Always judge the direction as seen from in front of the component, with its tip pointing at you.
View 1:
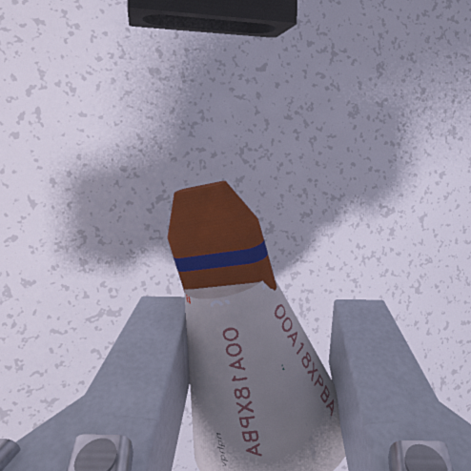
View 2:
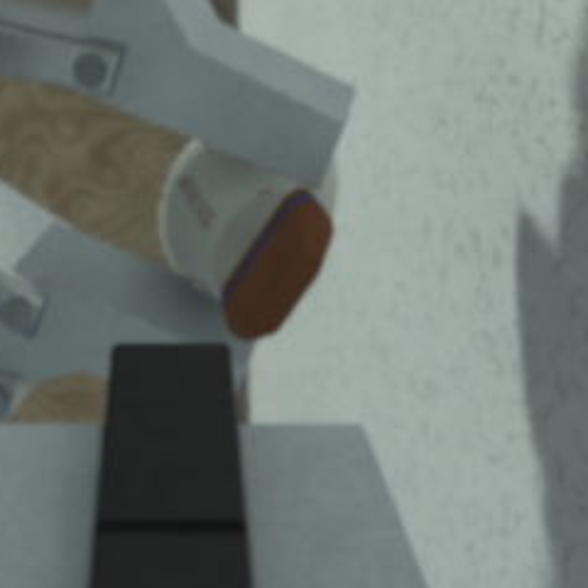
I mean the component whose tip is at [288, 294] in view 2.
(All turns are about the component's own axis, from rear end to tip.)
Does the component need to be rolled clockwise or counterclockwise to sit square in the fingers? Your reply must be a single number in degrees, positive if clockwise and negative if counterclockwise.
-16.3
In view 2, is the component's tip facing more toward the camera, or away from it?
Toward
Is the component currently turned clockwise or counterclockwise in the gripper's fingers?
Clockwise
